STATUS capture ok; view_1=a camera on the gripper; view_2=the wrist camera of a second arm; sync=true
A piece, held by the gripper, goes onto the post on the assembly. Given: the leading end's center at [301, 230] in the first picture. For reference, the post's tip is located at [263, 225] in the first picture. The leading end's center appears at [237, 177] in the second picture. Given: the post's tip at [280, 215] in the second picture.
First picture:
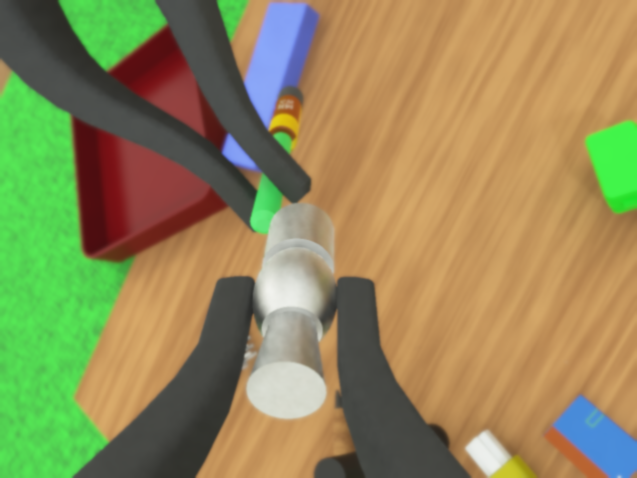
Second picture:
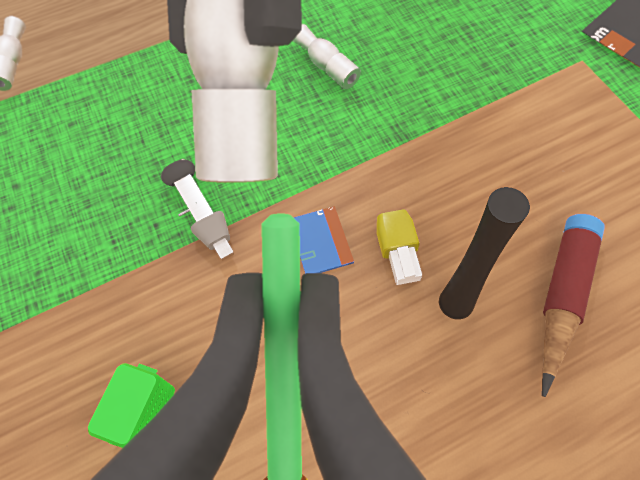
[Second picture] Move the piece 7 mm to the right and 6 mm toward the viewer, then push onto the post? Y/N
Yes. It's already straight, so go ahead.
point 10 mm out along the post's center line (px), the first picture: [258, 249]
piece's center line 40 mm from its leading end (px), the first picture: [288, 364]
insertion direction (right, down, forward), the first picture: [0.02, -0.52, 0.85]
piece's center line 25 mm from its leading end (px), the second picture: [231, 22]
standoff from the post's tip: 6 mm
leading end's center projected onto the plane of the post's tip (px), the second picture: [238, 210]
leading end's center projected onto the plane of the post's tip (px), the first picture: [303, 217]
